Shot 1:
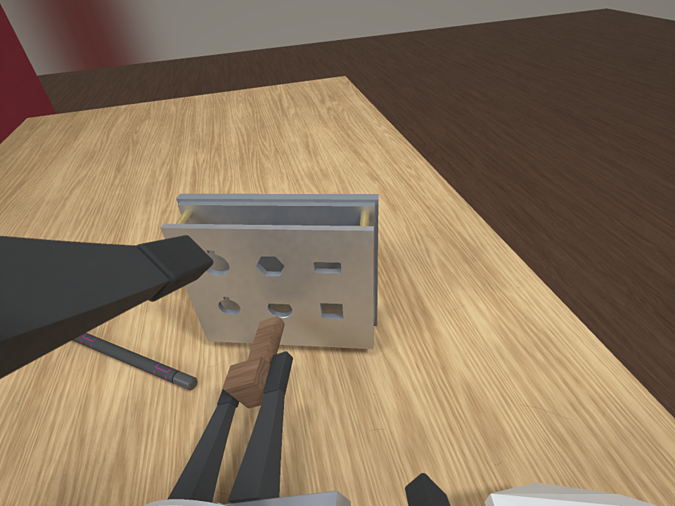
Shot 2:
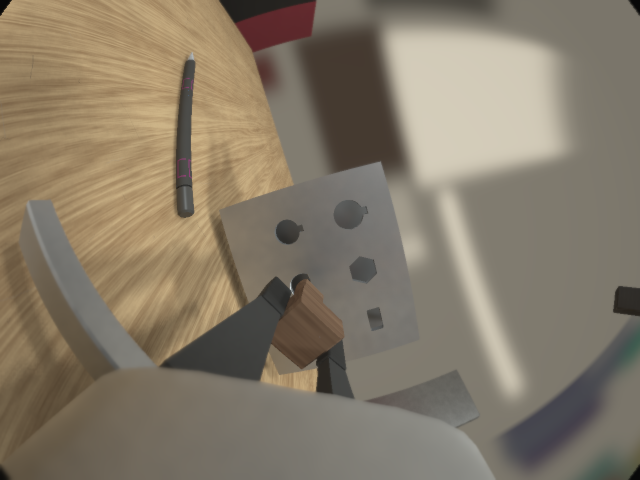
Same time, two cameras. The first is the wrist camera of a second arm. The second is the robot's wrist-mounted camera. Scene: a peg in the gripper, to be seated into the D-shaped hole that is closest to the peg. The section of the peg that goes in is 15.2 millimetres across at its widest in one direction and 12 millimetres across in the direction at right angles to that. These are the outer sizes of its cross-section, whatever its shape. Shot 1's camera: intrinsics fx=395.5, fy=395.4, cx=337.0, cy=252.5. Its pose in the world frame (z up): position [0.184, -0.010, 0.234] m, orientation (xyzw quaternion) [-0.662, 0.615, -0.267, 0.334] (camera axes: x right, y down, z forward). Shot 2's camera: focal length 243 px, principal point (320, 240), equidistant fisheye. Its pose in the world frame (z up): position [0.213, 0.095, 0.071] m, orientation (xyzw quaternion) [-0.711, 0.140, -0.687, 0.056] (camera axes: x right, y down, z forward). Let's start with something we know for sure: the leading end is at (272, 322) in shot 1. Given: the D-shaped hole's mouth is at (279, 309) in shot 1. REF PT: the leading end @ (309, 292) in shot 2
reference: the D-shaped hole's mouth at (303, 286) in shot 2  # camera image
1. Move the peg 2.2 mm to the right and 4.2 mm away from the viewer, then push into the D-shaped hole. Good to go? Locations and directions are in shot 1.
Not yet. Roll the peg 28 degrees clockwise, as seen from its tail end. Then make that move, and push it straight in.
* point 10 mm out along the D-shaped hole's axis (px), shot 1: (276, 321)
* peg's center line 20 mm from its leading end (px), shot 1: (264, 350)
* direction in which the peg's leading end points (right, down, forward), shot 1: [0.10, -0.64, 0.77]
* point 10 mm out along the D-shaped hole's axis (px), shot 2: (302, 292)
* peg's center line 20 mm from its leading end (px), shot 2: (306, 306)
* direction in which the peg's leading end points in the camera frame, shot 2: [0.02, -0.12, 0.99]
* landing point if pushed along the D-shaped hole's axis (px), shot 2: (310, 283)
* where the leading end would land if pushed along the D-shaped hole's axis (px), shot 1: (277, 304)

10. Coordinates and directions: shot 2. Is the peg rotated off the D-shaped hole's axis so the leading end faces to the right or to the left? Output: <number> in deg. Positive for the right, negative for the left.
0
